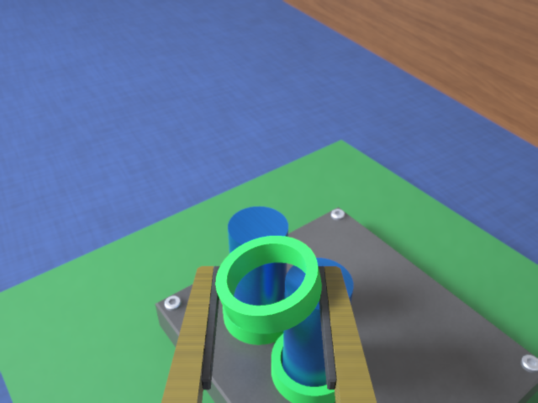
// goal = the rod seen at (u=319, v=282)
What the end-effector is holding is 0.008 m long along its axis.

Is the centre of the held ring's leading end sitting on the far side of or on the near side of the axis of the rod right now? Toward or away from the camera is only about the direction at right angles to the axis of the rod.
Near side

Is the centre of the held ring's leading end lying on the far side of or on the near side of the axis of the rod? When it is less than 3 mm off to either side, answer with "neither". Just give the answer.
Near side

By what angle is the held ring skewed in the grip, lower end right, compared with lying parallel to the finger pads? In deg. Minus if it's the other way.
12

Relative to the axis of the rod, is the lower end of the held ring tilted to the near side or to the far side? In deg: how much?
Far side, 1°
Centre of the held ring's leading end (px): [272, 291]
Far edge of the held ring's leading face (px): [275, 254]
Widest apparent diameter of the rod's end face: 68 px
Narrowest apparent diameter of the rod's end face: 51 px
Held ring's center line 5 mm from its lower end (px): [268, 280]
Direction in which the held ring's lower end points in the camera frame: [0.21, 0.75, 0.63]
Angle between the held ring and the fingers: 90°
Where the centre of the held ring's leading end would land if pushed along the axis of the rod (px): [272, 302]
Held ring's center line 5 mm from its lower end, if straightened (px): [272, 279]
